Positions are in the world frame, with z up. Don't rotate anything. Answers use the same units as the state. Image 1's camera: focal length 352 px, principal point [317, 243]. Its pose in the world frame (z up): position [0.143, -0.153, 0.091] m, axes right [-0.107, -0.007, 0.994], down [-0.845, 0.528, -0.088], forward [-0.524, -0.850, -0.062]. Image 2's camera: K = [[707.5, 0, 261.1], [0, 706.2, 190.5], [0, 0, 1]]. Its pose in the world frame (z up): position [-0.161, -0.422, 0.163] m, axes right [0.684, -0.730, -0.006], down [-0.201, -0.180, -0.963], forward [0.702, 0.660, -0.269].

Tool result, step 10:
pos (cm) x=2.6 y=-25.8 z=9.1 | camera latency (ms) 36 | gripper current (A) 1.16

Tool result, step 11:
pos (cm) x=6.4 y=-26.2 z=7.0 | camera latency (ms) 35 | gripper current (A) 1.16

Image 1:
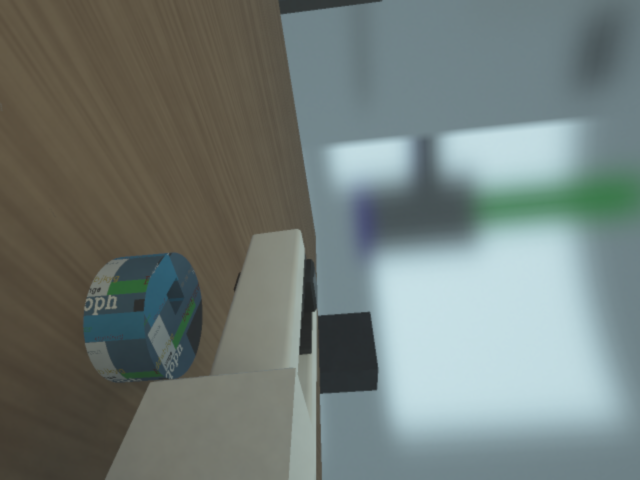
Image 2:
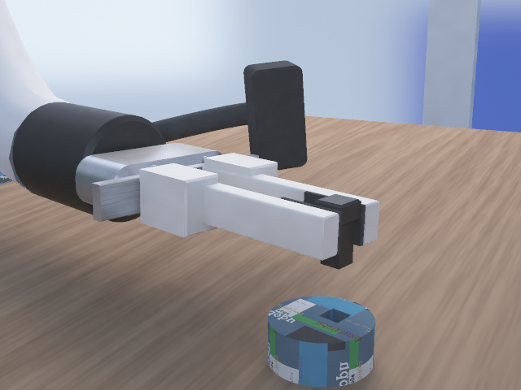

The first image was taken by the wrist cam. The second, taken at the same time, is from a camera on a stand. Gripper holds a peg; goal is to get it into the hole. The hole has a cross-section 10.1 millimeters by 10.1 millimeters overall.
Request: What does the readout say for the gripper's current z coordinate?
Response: 7.0

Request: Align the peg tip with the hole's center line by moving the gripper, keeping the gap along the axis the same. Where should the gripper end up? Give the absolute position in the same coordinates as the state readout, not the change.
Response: x=6.4 y=-26.2 z=7.0

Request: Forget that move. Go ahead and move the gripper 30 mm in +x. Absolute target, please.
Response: x=9.4 y=-26.2 z=7.0

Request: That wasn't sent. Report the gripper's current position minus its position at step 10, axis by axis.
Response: x=3.8 y=-0.4 z=-2.1
